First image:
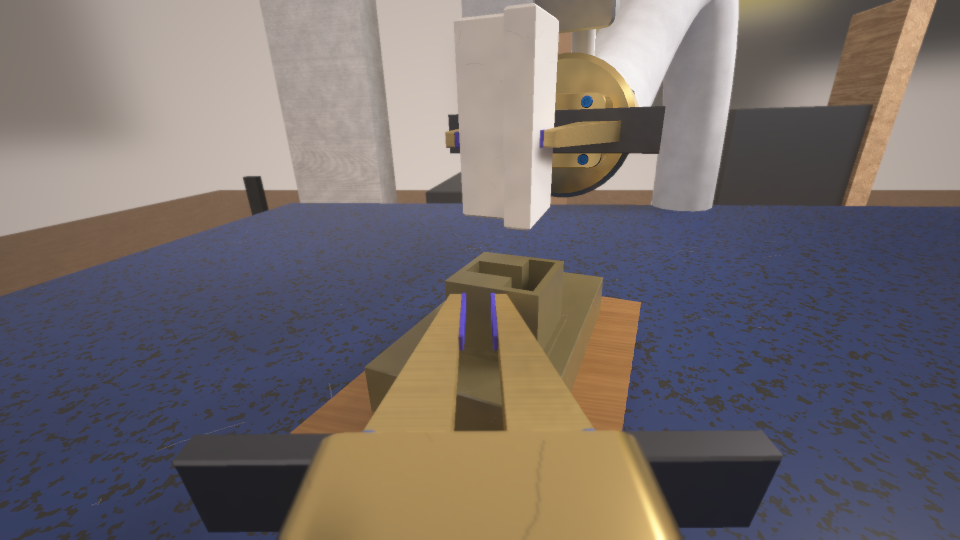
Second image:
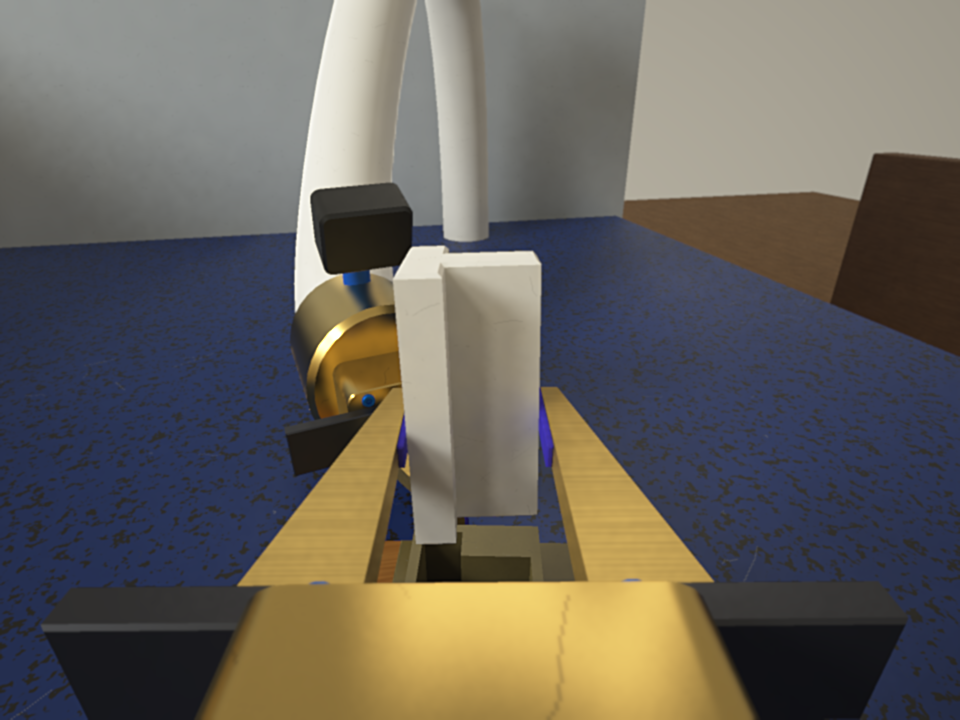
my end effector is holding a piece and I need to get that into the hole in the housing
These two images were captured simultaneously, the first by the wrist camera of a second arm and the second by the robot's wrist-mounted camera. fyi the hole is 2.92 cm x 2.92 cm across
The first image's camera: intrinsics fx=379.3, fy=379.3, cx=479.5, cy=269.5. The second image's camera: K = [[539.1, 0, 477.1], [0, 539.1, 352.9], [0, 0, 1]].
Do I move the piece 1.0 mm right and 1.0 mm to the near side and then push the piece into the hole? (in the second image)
Not yet. That move goes the wrong way. Swing the piece's top 3° to the near side, pivoting on its tip. Turn it 2° clockwise, as seen from its top. Shift the piece 1.0 mm left and 1.0 mm to the near side. Then push it straight in.

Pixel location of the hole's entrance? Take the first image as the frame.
(507, 270)

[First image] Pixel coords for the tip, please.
(503, 215)

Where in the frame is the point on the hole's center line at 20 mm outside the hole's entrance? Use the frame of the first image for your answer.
(507, 218)

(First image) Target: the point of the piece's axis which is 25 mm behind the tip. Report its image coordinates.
(503, 141)

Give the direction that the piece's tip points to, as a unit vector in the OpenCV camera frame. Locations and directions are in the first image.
[0.03, 0.91, 0.42]

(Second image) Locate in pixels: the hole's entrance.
(474, 573)

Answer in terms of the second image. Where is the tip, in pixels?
(478, 505)

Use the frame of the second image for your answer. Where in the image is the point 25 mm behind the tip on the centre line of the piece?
(475, 412)

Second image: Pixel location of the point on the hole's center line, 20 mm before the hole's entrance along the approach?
(474, 512)

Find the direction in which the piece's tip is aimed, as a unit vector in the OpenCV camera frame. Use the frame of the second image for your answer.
[0.03, 0.93, 0.37]

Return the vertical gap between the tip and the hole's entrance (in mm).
21.1

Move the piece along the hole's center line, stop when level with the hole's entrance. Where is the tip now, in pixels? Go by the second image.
(478, 570)

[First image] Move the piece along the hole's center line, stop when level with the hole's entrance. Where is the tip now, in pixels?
(503, 271)

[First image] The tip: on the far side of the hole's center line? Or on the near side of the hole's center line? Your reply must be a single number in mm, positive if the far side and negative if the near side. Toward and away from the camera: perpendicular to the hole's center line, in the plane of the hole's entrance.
-0.6

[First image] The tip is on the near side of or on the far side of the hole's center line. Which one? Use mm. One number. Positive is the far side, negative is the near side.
-0.6
